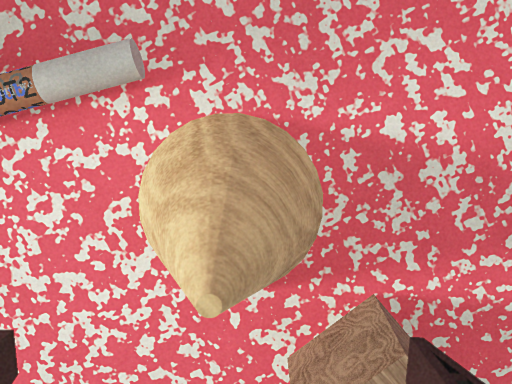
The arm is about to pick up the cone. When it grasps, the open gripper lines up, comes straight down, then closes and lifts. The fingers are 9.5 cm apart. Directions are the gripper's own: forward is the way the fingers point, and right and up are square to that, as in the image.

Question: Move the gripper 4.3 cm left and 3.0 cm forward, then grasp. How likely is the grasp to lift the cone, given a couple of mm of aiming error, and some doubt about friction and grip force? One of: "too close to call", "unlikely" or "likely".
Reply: unlikely
